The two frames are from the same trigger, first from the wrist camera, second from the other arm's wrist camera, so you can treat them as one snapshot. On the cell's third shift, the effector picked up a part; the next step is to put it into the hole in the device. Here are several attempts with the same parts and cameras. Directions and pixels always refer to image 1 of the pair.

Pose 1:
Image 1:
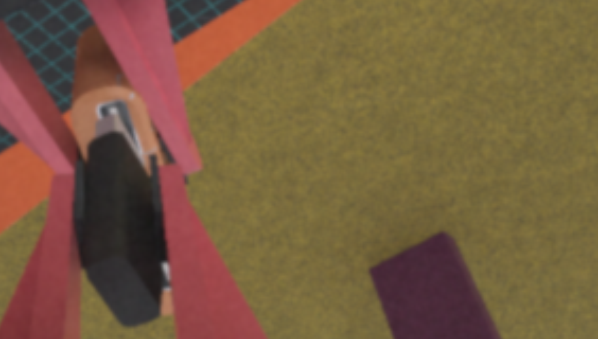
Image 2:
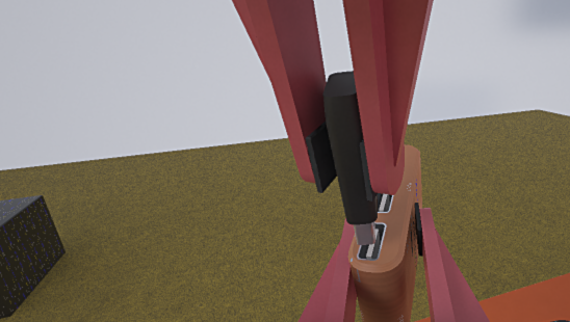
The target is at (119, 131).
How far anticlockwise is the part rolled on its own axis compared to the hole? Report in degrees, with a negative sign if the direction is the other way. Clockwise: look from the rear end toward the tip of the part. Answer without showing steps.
11
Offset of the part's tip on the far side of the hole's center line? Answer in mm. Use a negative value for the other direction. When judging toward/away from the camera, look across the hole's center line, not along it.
-2.0
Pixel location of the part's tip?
(120, 141)
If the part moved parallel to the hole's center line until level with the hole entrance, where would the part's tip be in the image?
(119, 124)

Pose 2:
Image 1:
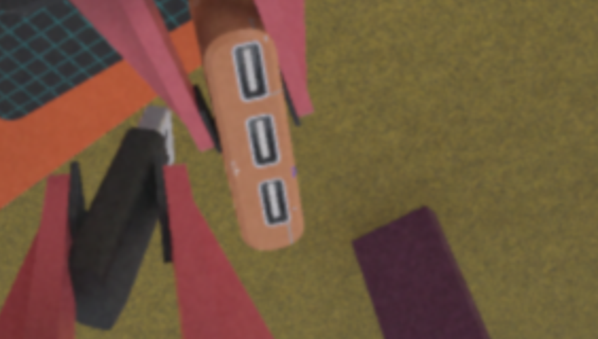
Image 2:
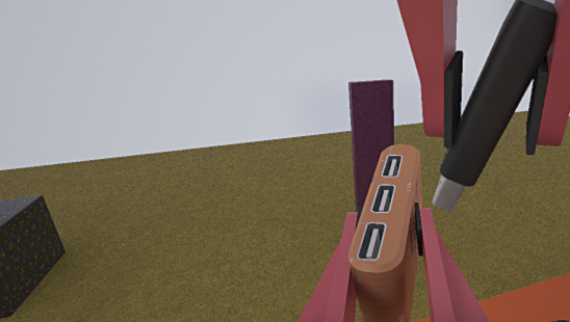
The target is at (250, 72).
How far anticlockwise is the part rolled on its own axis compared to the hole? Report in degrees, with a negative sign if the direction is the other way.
-9
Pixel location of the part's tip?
(160, 132)
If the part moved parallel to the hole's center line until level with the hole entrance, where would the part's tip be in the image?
(153, 76)

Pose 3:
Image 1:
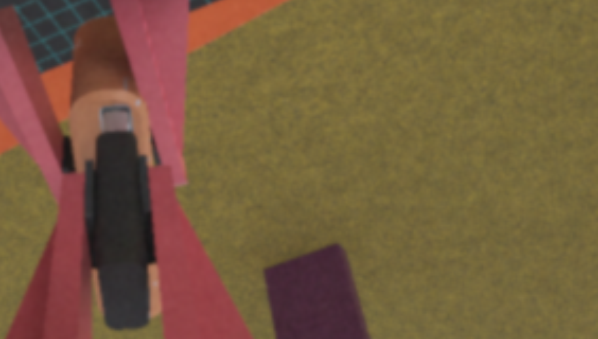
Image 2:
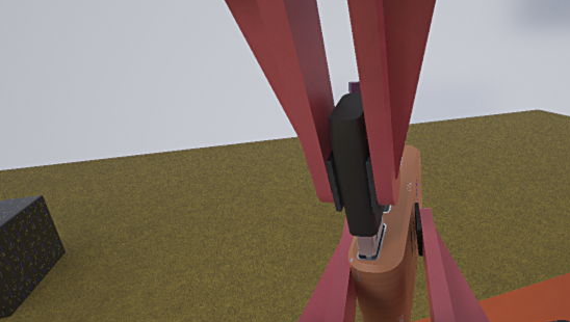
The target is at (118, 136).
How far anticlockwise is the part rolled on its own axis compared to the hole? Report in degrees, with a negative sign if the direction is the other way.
0
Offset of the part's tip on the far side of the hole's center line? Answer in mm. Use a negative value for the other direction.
0.0
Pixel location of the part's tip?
(118, 139)
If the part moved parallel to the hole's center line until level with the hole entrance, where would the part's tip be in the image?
(118, 136)

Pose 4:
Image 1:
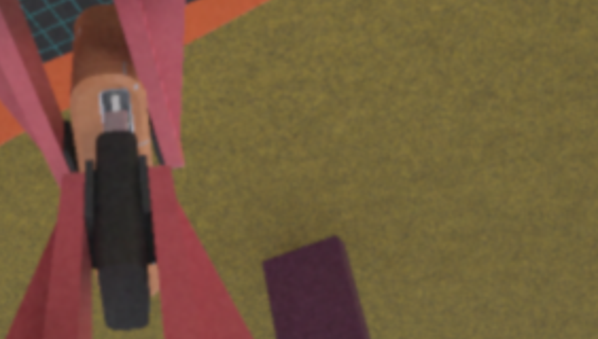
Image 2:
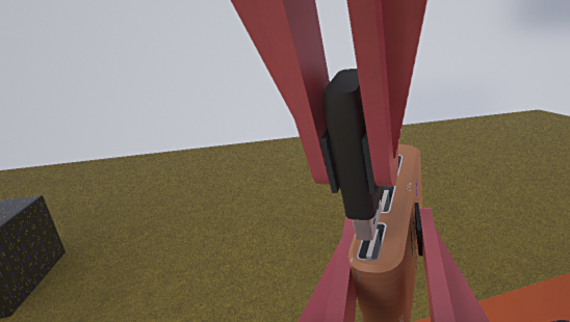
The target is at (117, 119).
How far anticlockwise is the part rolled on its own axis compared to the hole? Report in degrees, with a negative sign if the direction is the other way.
0
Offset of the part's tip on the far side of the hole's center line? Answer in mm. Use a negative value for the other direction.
0.0
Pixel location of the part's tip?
(118, 138)
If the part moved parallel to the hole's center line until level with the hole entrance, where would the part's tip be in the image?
(117, 119)

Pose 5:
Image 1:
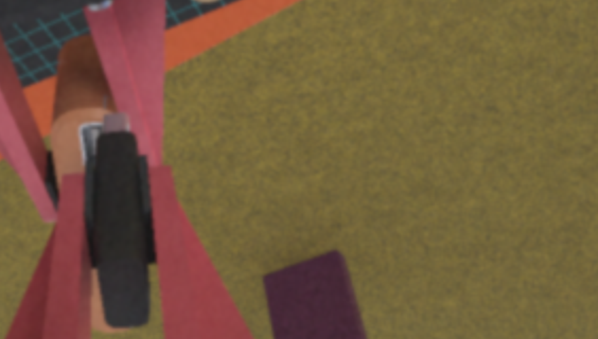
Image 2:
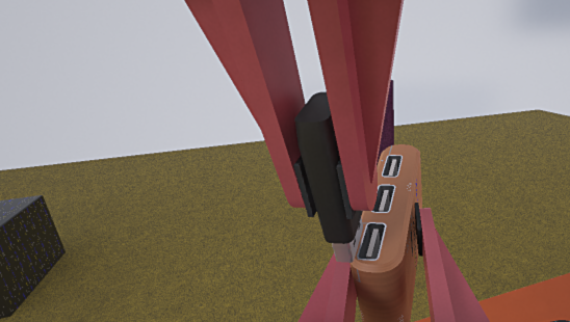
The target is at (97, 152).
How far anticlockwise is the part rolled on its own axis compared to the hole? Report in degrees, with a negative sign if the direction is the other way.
1
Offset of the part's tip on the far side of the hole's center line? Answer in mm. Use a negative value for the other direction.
-6.0
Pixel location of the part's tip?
(118, 141)
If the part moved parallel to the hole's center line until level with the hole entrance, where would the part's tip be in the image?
(118, 130)
